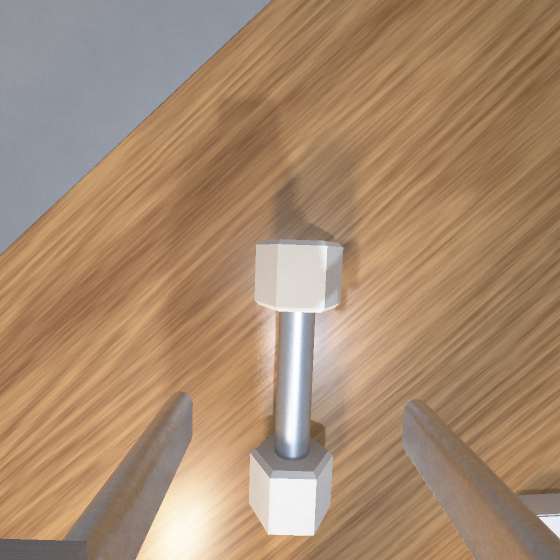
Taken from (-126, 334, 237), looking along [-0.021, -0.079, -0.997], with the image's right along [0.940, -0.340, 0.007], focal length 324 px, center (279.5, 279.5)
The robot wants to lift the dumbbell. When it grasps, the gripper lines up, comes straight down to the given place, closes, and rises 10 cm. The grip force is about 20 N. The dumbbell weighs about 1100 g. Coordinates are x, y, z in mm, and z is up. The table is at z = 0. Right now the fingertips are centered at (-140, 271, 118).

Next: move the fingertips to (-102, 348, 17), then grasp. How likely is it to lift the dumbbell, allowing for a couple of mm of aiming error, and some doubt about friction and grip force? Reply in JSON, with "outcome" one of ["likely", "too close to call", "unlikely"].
{"outcome": "unlikely"}
